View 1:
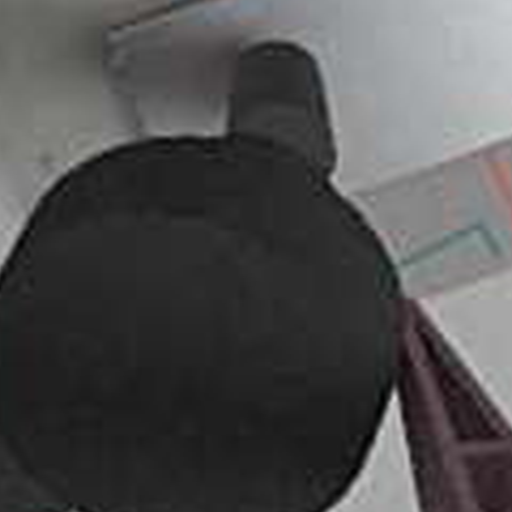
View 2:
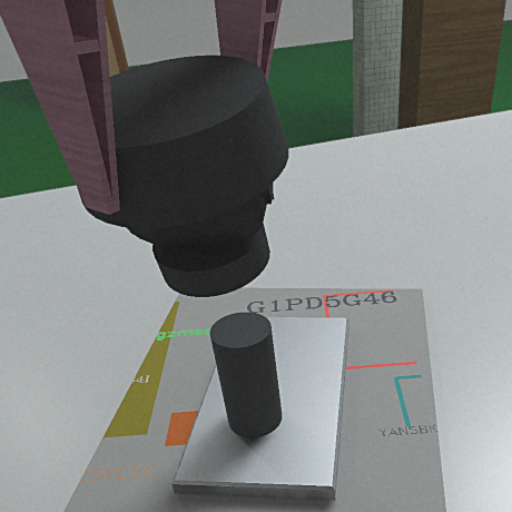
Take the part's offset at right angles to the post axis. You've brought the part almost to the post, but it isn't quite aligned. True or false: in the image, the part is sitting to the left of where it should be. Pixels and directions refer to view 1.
True
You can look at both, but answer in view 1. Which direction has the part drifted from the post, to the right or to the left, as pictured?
It has drifted to the left.
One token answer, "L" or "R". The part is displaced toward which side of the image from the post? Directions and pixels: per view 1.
L
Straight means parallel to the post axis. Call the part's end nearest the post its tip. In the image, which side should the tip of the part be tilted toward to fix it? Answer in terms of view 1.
Left
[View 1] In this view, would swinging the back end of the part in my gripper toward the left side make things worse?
Yes
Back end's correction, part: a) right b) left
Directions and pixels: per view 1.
a
